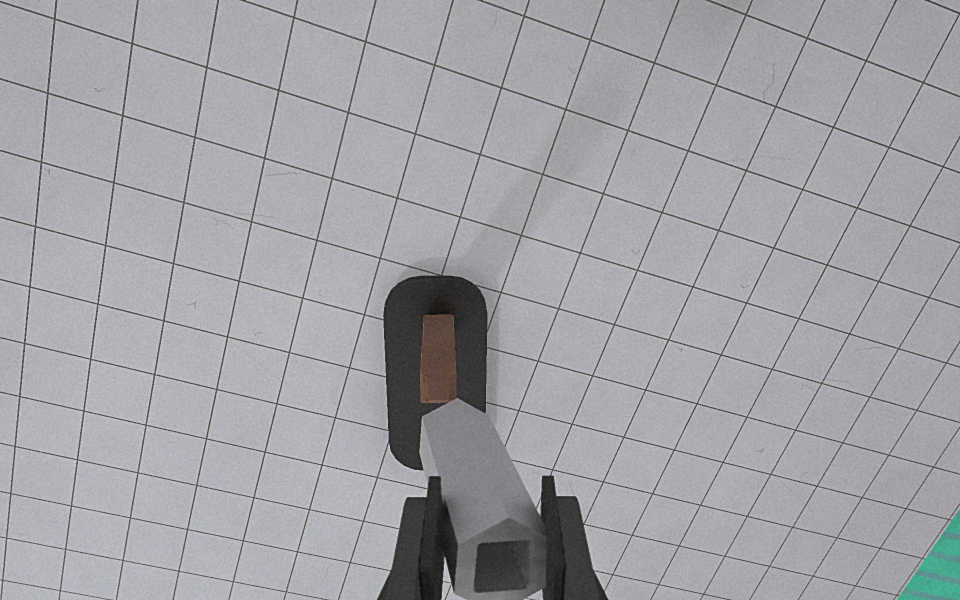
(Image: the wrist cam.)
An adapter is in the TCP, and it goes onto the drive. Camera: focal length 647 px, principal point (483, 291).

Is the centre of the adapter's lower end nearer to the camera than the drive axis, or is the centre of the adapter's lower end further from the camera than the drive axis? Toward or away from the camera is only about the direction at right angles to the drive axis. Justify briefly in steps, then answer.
Leading end at (454, 433), drive at (438, 390)
Gap along the axis ≈ 13.5 mm
Pushed straight on, it lands at (453, 405)
Its miss has a component of 14.6 px further from the camera
Scale that way ≈ 3.34 px/mm
Offset = 14.6 / 3.34 = 4.4 mm
=> Further
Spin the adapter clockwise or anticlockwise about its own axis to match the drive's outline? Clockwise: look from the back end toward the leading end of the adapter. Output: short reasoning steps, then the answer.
Across its leading end, its midline runs from (420, 434) to (486, 433)
Matched to the drive, that would run from (420, 437) to (487, 430)
So it's rolled about 5° clockwise
=> Anticlockwise
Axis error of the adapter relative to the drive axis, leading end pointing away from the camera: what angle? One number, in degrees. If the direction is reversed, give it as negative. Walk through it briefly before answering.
Leading end at (454, 433)
30 mm back along its center line: (479, 502)
If it were straight, that would be at (456, 517)
The difference has a component of 12.7 px nearer to the camera
At about 4.05 px/mm, that's 12.7 / 4.05 = 3.1 mm
Its back end leans asin(3.1 / 30) = 6° that way, so its leading end points further from the camera
=> 6
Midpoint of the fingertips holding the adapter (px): (491, 515)
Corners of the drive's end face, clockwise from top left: (423, 377), (453, 377), (453, 403), (423, 404)
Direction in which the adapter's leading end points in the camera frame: [-0.21, -0.25, 0.94]
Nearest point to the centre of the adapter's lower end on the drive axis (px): (437, 418)
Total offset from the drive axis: 5.8 mm
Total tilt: 11°
